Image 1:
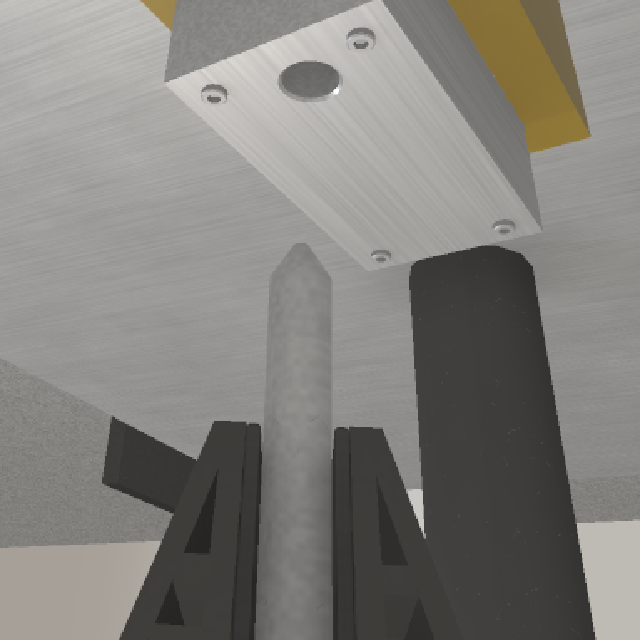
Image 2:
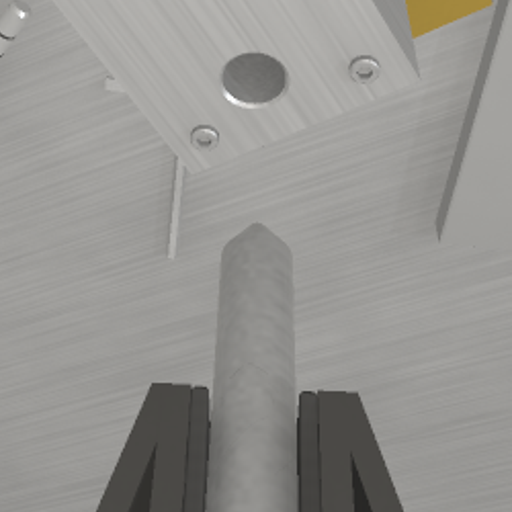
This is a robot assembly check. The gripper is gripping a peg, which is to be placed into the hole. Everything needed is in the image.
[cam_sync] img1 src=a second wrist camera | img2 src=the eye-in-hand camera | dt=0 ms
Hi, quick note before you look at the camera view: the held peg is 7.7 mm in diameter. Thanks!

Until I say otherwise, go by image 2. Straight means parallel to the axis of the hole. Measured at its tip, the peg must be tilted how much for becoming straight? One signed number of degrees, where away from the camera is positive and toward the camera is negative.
-3°

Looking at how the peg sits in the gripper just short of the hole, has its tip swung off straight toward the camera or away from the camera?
Its tip has swung 3° away from the camera.
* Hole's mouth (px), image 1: [310, 82]
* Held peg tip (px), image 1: [301, 245]
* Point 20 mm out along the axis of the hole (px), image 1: [308, 198]
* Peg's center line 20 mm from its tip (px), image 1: [298, 405]
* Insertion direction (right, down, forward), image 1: [0.06, -0.80, 0.60]
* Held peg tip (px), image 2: [257, 229]
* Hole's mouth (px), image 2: [254, 81]
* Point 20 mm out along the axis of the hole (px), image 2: [251, 184]
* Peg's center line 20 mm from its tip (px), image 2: [254, 374]
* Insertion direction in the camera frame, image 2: [0.07, -0.56, 0.82]
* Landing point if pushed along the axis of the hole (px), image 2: [260, 81]
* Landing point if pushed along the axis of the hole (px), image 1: [304, 82]
